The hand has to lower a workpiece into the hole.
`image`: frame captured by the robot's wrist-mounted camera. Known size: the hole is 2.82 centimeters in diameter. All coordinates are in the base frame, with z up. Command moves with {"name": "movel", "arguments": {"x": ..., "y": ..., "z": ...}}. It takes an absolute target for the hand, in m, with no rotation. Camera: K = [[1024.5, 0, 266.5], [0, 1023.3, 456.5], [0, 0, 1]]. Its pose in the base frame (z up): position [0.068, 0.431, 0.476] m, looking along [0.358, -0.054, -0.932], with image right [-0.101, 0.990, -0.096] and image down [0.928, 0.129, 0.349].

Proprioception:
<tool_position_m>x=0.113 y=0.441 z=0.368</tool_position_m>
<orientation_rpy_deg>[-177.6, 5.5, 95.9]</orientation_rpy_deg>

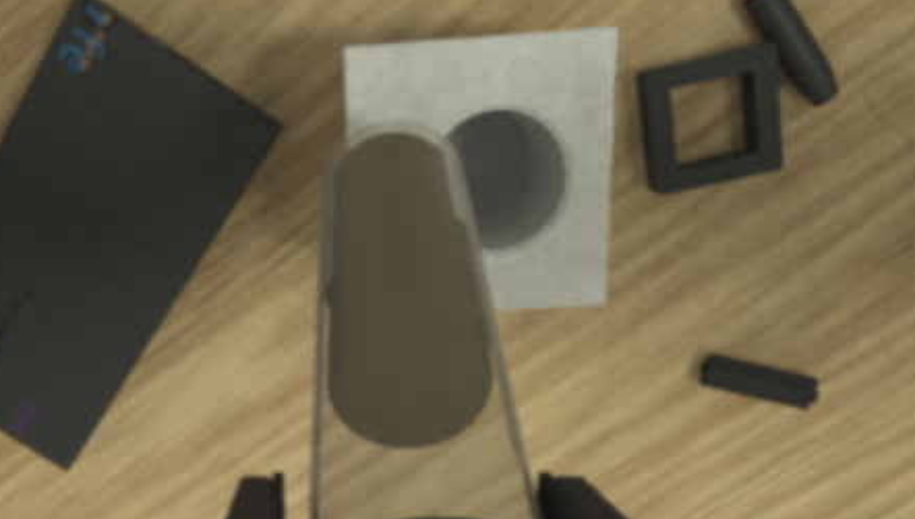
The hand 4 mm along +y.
{"name": "movel", "arguments": {"x": 0.113, "y": 0.445, "z": 0.368}}

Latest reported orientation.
[-177.6, 5.5, 95.9]
